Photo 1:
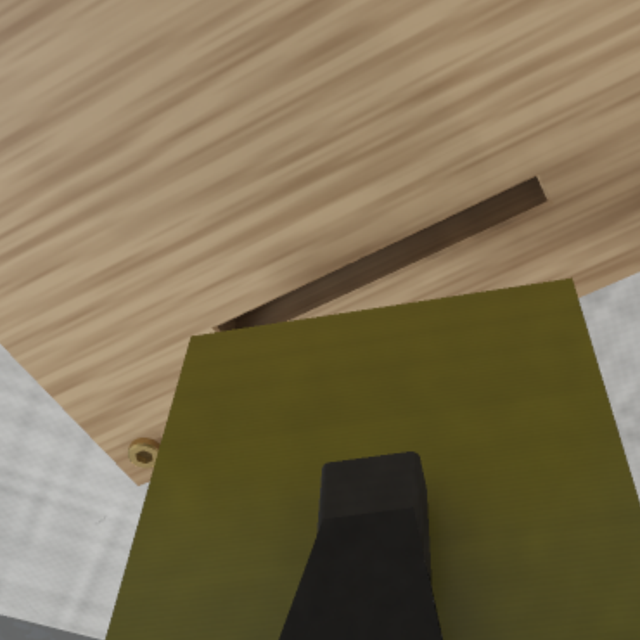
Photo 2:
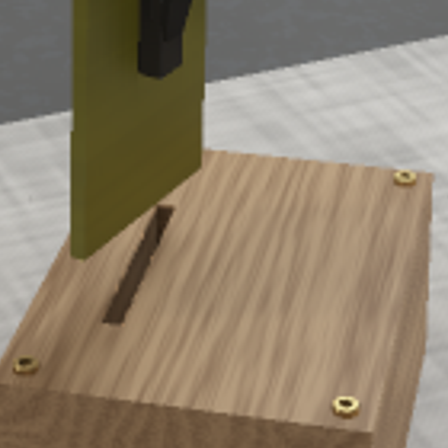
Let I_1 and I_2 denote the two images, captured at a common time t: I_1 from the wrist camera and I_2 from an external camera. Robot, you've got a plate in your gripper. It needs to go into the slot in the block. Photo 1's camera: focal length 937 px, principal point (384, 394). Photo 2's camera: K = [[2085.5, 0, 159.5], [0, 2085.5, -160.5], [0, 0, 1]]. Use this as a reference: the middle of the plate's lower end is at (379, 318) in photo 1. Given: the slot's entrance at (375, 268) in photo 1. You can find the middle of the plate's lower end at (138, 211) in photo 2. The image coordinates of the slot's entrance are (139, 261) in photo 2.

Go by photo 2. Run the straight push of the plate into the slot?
Not yet. Twist the plate 17.0 deg anticlockwise, as seen from its rear end. Then guide it straight in.
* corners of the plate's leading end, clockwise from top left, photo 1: (191, 335), (572, 276), (573, 300), (199, 357)
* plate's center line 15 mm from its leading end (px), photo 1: (379, 396)
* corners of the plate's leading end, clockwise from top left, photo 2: (70, 257), (188, 164), (201, 168), (84, 261)
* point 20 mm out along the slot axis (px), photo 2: (138, 173)
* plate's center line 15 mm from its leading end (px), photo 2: (140, 142)
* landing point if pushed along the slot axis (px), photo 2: (139, 262)
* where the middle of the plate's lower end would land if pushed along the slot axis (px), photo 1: (376, 267)
